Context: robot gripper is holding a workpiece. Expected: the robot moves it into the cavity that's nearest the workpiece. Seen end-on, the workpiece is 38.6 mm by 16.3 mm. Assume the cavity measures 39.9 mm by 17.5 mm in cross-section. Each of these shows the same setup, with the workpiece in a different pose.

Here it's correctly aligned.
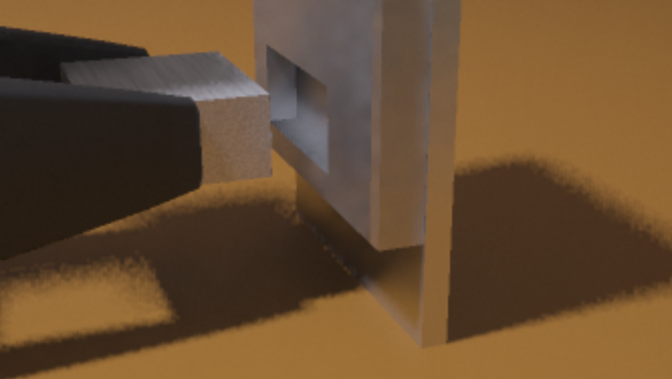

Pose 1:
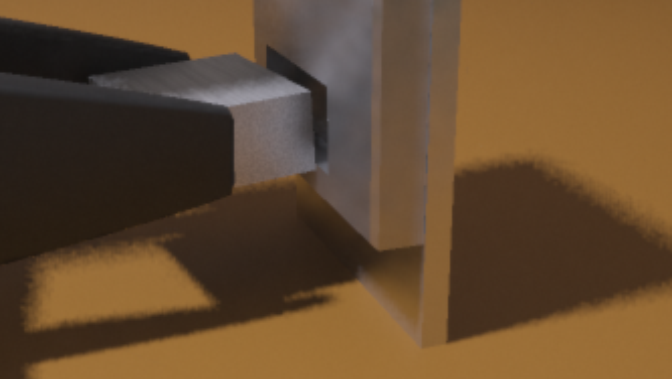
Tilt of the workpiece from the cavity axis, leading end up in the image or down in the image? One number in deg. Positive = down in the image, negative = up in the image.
-5

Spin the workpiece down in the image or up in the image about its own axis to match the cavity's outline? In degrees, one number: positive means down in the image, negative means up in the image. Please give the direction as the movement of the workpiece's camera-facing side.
0

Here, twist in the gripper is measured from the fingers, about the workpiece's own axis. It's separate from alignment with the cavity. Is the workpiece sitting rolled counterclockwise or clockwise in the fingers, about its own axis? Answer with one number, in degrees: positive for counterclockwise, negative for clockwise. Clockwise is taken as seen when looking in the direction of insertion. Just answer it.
0

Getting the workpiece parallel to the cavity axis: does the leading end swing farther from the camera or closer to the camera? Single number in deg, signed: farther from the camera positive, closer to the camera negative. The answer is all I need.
-6

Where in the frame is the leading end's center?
(273, 108)

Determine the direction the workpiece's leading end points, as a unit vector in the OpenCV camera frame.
[0.88, -0.23, 0.42]

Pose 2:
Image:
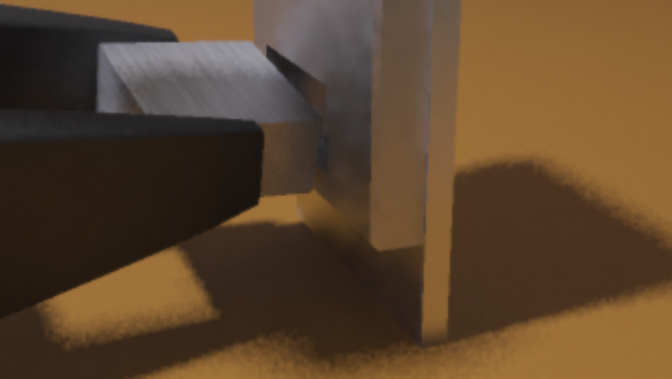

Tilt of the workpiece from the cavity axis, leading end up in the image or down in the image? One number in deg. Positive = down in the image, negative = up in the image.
2

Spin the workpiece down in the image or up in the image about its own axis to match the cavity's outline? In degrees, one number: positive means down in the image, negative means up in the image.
-12

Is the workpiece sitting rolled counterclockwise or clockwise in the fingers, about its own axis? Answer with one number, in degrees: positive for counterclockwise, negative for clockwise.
0

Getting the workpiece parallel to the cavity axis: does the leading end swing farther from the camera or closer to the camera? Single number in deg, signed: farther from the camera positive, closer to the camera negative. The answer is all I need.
-7

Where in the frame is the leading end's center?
(280, 113)

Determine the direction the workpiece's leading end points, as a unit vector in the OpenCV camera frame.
[0.88, -0.11, 0.46]

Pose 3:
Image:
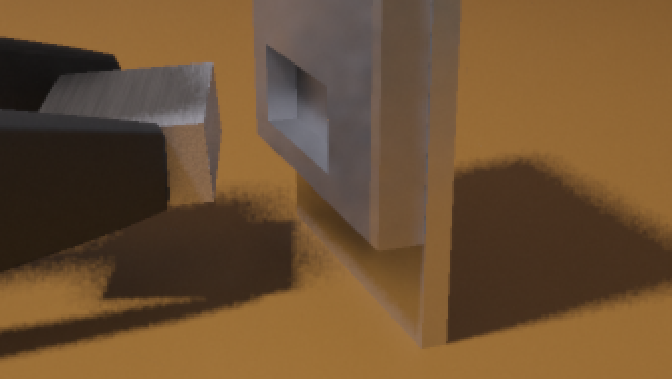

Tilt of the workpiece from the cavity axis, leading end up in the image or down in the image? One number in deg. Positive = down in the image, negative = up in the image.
1

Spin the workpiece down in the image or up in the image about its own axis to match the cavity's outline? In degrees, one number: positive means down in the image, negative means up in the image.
-3

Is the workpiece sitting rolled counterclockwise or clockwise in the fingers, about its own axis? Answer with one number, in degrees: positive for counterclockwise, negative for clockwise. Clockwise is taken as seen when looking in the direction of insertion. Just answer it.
1

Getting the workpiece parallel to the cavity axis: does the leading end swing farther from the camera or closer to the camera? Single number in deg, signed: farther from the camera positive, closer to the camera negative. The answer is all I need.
18

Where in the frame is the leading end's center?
(213, 127)

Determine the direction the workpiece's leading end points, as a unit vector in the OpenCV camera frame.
[1.00, -0.09, 0.04]

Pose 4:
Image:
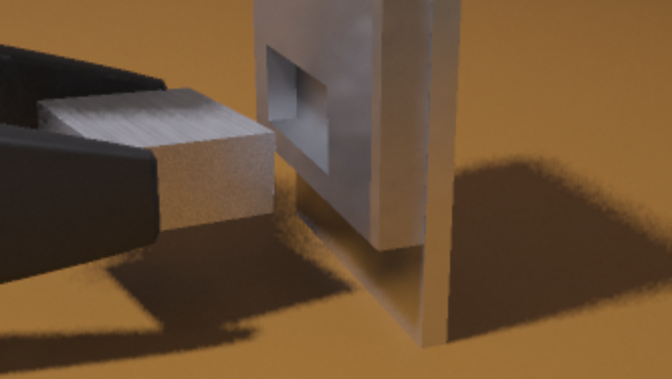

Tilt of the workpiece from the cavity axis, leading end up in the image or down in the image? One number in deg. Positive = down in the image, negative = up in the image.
-1

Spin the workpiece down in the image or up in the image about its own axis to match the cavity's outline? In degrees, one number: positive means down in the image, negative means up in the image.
0

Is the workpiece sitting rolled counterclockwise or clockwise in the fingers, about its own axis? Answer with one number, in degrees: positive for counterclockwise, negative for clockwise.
1

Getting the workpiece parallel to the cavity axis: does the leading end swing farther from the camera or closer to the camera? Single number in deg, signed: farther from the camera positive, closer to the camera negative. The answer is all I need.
-12

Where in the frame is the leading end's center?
(229, 146)

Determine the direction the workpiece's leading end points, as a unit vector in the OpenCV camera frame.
[0.84, -0.17, 0.52]

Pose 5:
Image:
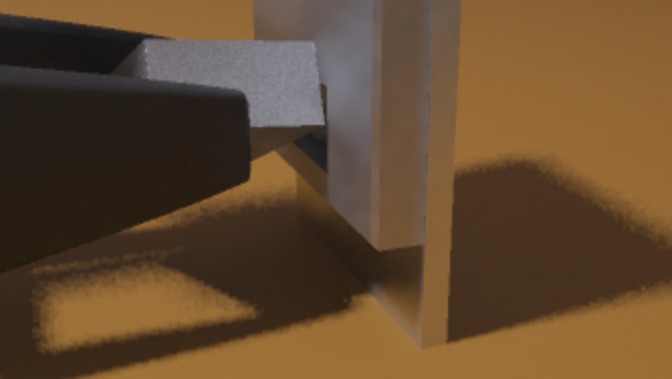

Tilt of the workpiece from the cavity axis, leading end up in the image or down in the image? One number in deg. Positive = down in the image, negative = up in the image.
4

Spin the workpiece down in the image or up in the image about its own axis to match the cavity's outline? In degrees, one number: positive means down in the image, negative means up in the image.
28

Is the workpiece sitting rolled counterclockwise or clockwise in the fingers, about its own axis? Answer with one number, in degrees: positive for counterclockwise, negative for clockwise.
28

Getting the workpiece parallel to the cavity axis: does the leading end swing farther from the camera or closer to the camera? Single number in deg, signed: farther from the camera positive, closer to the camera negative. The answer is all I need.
-8

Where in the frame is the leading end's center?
(279, 106)

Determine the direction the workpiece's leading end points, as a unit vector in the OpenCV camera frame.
[0.88, -0.08, 0.47]

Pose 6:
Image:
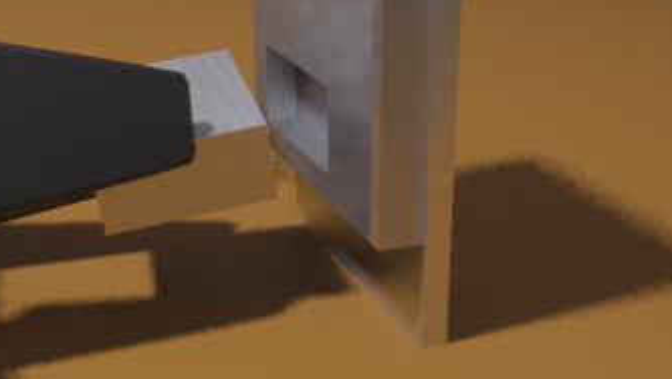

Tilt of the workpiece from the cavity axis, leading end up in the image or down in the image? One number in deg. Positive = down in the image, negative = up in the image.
-6

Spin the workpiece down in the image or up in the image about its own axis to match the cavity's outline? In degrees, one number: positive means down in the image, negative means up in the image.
-9

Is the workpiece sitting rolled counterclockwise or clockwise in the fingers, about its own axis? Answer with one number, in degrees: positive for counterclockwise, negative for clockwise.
-30

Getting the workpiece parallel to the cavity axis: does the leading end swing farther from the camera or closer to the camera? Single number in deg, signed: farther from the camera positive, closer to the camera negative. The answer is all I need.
7

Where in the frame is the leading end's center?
(251, 120)

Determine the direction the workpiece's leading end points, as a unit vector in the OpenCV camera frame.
[0.95, -0.22, 0.21]
